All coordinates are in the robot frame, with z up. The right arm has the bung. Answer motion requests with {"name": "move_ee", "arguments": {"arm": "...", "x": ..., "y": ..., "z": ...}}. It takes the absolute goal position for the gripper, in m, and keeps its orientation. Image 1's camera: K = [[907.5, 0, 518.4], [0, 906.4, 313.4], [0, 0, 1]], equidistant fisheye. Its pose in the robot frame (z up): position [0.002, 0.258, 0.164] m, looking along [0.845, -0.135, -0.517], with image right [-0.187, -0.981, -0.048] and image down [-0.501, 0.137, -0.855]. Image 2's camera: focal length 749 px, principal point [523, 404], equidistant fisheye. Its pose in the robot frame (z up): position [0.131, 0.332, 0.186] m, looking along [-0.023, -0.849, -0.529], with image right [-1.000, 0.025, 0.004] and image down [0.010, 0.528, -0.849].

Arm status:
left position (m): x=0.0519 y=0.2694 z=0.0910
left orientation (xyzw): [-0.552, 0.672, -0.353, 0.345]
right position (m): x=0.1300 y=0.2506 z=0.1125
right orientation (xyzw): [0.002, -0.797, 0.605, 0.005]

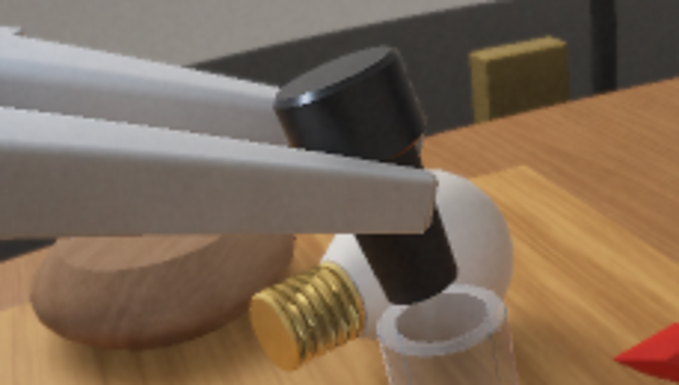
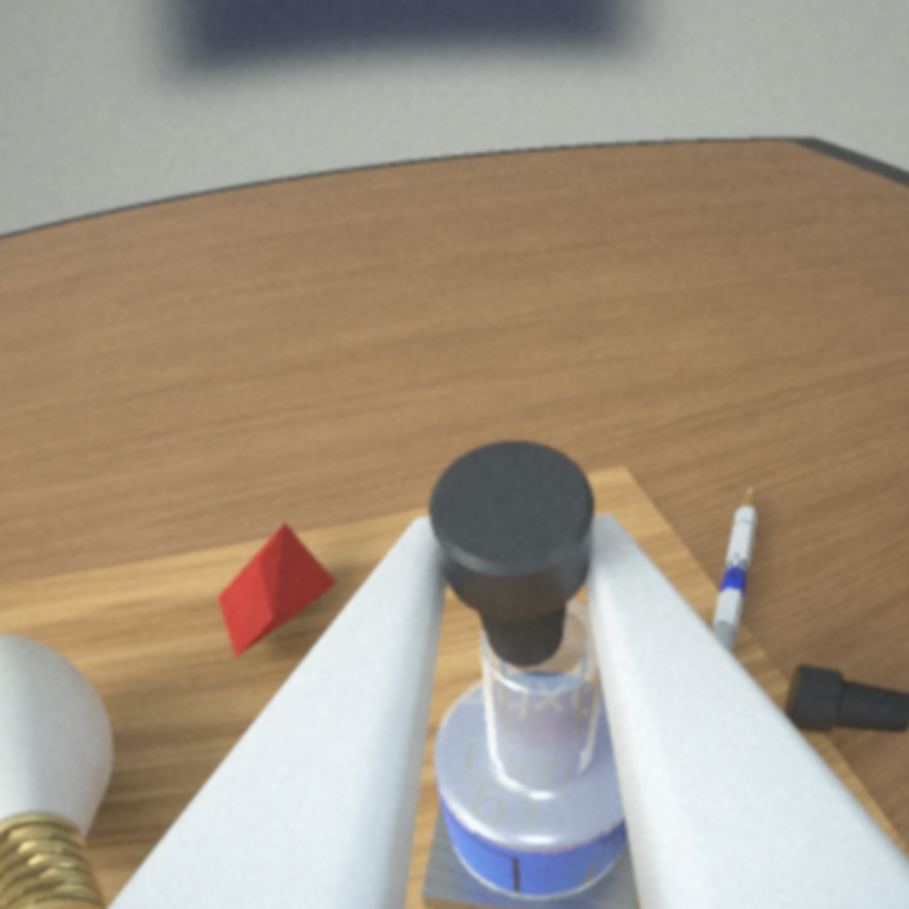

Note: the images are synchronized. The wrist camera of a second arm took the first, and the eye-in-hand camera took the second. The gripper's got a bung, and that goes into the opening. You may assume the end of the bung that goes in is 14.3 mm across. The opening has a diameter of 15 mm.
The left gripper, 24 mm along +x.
{"name": "move_ee", "arguments": {"arm": "left", "x": 0.0759, "y": 0.2694, "z": 0.0910}}
